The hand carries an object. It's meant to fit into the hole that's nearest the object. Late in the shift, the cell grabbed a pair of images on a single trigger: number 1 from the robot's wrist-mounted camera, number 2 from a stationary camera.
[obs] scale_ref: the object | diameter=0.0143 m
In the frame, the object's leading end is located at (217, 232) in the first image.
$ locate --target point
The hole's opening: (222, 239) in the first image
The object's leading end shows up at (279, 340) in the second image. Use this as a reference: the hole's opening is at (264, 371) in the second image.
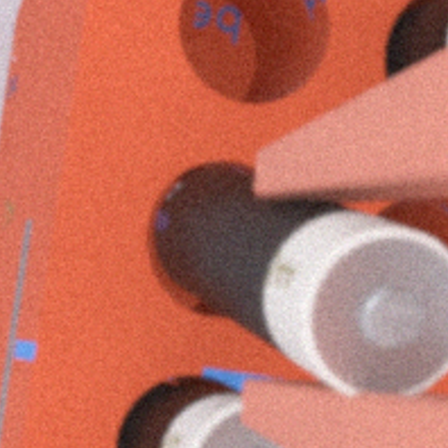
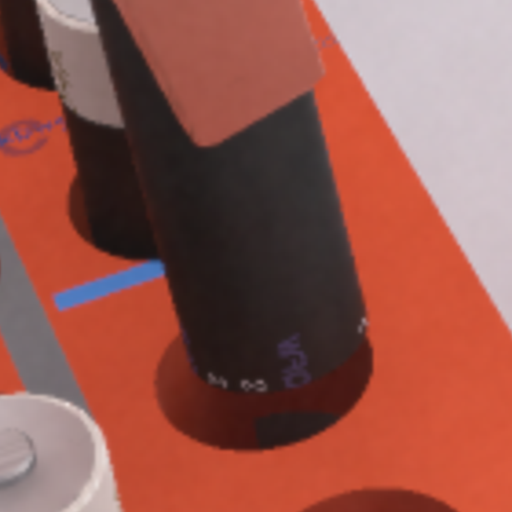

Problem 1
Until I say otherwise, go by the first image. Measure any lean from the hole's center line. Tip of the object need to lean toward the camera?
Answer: Yes

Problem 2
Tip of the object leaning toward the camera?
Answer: No

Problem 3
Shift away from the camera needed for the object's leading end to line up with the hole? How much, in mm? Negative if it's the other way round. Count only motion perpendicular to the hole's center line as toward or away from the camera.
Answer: 1.4

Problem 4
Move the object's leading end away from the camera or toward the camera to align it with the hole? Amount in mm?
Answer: Away, 1.4 mm

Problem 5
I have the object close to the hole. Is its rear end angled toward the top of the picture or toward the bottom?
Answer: Bottom

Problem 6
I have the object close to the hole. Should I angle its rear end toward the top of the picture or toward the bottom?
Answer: Top

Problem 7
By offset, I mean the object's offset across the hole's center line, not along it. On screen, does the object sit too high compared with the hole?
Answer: Yes

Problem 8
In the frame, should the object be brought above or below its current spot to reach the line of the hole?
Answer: Below
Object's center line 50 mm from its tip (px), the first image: (388, 316)
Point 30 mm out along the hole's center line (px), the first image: (317, 228)
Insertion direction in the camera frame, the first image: [-0.11, -0.03, 0.99]
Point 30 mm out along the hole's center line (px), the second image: (206, 85)
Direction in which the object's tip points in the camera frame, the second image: [0.13, 0.84, 0.53]
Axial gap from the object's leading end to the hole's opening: 3.0 mm
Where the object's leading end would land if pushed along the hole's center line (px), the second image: (284, 367)
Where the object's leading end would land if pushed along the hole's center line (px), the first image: (209, 233)
